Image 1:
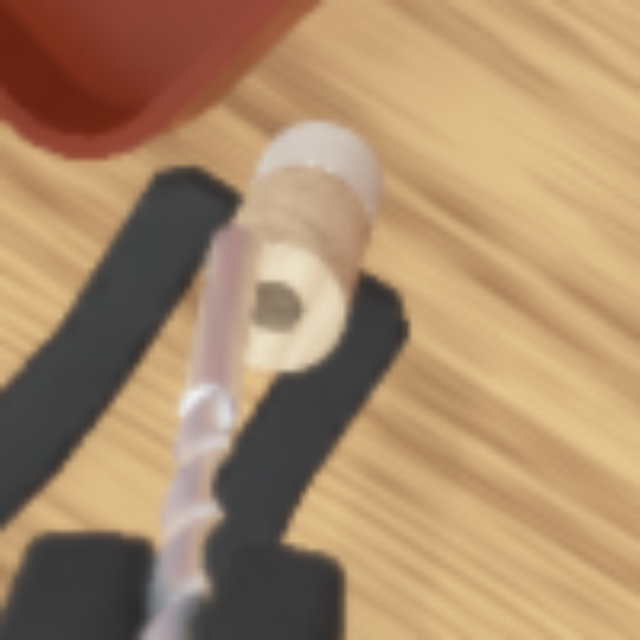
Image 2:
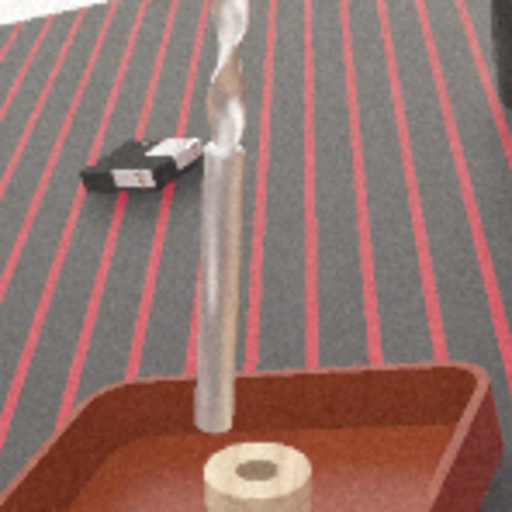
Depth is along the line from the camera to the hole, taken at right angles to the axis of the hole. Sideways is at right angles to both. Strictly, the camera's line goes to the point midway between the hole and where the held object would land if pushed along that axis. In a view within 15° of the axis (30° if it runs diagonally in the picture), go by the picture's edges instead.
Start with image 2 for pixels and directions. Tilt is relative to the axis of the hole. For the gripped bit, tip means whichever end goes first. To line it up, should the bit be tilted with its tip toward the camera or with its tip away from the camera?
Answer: Tilt it 1.6° with its tip away from the camera.

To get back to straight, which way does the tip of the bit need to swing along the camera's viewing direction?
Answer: Away from the camera

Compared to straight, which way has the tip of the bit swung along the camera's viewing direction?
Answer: Toward the camera

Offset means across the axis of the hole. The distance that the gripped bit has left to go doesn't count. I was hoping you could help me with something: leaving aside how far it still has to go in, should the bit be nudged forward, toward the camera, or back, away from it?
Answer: forward

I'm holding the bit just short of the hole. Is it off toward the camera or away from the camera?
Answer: It's off away from the camera.

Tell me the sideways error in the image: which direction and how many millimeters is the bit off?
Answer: Left, 4.1 mm

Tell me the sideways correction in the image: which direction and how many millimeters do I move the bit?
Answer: Right, 4.1 mm

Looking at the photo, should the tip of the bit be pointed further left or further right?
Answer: It should be pointed further right.

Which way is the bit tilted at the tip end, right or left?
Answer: Left

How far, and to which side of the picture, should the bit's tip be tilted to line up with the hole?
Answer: 5.1° to the right
